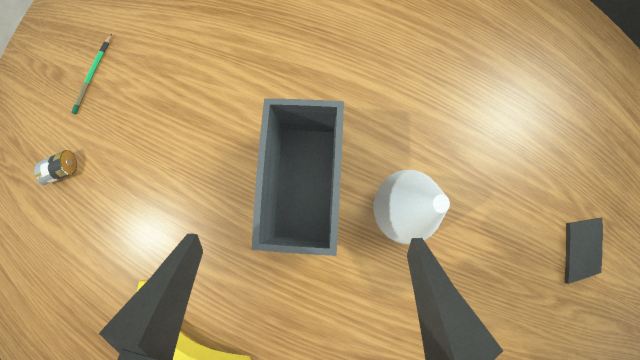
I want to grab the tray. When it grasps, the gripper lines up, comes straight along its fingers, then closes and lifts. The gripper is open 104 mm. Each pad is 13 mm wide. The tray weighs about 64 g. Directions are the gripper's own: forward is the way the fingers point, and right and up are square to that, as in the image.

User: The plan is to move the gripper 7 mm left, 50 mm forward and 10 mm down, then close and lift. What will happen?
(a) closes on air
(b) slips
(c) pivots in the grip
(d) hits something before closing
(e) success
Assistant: e
